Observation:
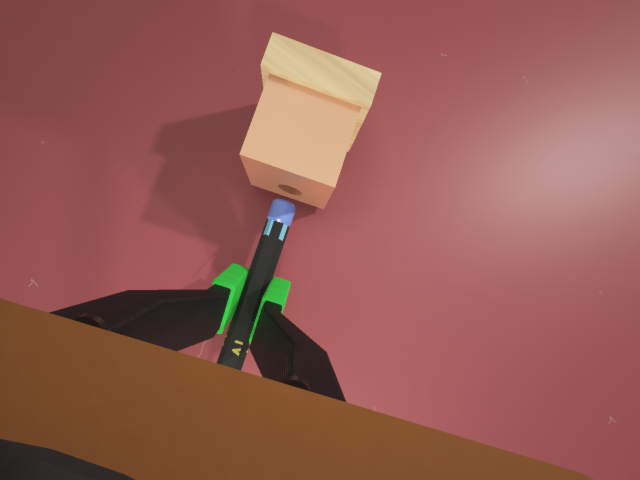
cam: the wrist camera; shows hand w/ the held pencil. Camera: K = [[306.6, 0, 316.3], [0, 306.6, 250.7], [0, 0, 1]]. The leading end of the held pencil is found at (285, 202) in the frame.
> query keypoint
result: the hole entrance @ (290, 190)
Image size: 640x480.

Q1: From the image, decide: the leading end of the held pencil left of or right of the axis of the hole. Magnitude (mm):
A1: 0.2 mm left
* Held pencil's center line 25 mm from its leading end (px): (264, 263)
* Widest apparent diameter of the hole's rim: 26 px
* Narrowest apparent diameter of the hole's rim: 7 px
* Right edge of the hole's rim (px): (302, 194)
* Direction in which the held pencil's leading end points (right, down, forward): [0.31, -0.94, 0.11]

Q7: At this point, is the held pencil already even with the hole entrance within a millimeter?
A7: No
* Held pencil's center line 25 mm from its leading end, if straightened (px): (264, 263)
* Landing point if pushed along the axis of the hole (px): (289, 189)
